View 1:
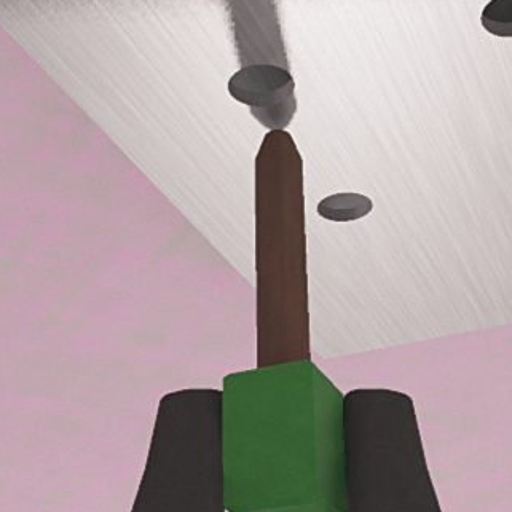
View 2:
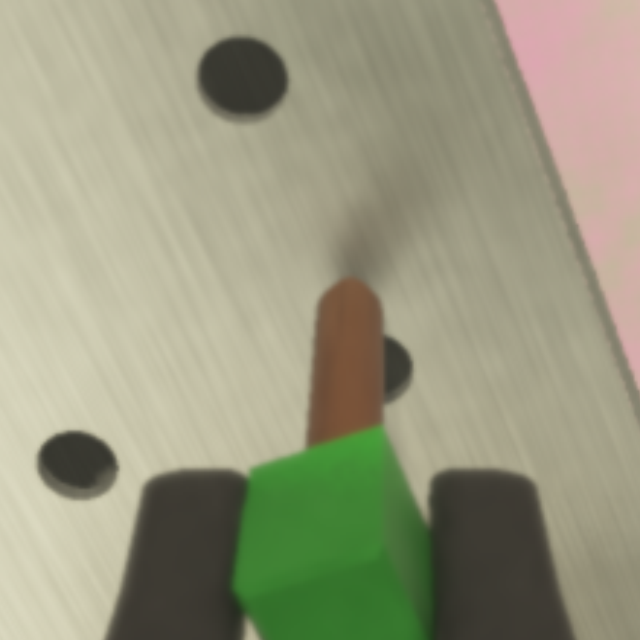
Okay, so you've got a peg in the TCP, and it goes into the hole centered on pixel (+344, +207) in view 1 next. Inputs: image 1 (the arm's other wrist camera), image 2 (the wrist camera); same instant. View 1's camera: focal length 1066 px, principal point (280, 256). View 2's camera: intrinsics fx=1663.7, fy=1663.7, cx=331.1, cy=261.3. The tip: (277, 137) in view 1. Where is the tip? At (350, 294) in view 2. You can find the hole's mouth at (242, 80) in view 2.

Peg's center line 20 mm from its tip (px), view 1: (282, 315)
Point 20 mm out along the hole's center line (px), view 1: (357, 367)
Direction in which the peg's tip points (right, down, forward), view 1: [-0.02, -0.88, 0.48]
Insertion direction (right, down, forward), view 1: [-0.04, -0.88, 0.48]
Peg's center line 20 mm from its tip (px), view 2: (344, 439)
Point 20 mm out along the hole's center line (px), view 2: (211, 194)
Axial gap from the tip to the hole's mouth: 1.2 mm
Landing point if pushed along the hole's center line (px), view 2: (350, 287)
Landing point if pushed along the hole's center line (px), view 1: (277, 128)
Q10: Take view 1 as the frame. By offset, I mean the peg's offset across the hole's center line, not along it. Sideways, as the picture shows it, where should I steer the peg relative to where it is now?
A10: Further right
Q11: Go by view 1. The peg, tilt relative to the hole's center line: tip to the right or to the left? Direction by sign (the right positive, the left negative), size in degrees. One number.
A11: 1
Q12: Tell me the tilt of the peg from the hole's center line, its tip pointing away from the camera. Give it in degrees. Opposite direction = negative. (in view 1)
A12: 0
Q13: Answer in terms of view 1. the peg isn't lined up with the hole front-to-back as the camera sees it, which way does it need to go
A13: back, away from the camera
